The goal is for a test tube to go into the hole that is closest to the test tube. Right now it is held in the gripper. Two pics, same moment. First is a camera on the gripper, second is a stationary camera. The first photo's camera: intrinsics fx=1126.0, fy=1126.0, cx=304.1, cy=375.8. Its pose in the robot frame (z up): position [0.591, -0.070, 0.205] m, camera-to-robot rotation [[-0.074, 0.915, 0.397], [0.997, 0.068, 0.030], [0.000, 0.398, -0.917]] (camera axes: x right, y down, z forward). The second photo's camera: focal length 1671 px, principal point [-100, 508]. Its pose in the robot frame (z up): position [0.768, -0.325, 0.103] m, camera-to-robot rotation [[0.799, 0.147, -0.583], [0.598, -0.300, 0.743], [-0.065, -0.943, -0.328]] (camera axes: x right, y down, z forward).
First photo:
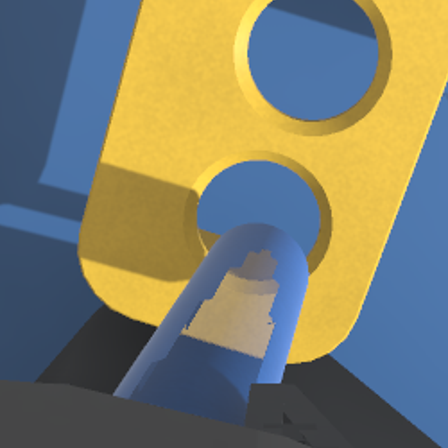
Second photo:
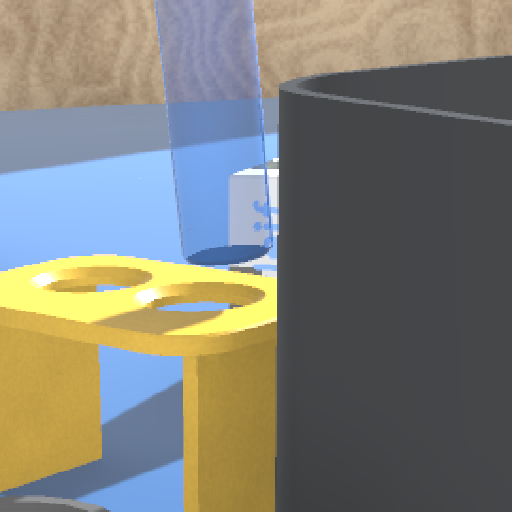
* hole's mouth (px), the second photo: [199, 296]
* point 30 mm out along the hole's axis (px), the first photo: [248, 290]
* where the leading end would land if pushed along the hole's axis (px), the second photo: [228, 297]
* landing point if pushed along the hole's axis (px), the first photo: [259, 257]
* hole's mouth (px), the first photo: [257, 224]
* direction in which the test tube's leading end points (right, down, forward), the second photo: [0.16, 0.92, 0.35]
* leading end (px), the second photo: [228, 255]
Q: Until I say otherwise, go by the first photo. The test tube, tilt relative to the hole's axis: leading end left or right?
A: right
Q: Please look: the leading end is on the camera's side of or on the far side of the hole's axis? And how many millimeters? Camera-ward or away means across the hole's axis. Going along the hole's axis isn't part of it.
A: 5.1 mm to the far side
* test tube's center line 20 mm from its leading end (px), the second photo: [216, 134]
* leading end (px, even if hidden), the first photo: [257, 272]
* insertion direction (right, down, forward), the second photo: [0.07, 0.94, 0.33]
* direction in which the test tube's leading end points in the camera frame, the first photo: [0.07, -0.33, 0.94]
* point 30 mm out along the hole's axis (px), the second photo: [197, 116]
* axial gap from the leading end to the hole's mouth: 7.3 mm
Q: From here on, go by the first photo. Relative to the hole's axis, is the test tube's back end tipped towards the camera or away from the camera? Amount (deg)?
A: 3° towards
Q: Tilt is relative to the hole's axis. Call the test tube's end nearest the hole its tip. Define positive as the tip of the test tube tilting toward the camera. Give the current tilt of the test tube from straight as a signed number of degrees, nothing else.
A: -3
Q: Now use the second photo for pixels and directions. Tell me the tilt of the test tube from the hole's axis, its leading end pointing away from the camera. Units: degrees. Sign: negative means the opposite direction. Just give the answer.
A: 2
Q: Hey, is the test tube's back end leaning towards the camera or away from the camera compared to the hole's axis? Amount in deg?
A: 2° towards
